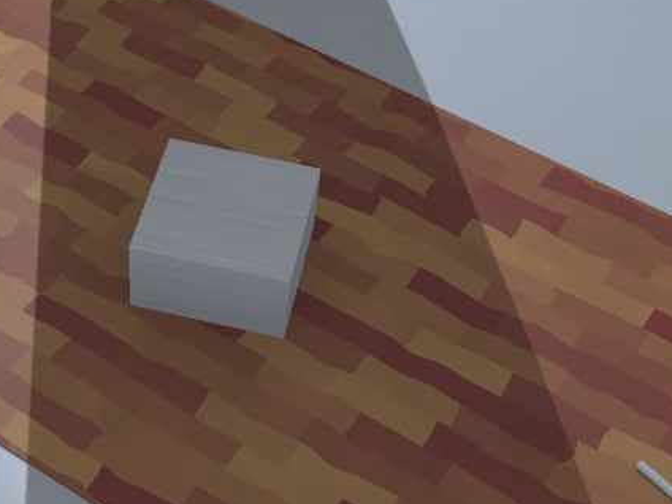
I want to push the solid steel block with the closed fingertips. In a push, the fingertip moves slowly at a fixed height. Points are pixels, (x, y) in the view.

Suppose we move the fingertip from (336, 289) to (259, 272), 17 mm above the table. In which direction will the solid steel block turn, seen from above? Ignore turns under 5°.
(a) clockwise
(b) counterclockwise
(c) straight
a
